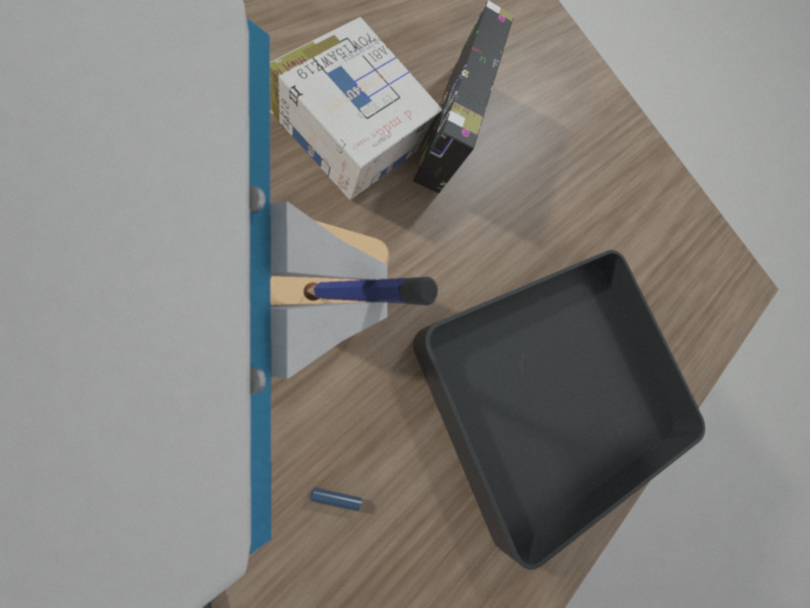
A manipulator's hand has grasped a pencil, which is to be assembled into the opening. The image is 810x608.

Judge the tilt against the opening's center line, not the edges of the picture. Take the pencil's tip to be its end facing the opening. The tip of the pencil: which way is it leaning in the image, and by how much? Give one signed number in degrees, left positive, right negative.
17.9°
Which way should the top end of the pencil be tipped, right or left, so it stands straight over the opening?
It should be tipped left.
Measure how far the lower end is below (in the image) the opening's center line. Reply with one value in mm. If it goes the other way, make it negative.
0
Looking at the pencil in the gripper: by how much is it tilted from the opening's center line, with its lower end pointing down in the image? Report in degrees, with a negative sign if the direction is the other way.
-12.0
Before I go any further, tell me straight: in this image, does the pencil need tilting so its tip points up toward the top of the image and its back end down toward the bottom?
No
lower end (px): (307, 290)
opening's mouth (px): (313, 291)
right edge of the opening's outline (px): (323, 292)
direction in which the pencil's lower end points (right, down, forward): [-0.56, -0.02, 0.83]
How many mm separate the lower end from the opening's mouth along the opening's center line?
Can't tell exactly when looking along the axis: probably 0 to 9 mm. A look from the side would help.
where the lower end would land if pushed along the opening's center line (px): (307, 291)
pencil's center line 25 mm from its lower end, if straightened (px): (310, 275)
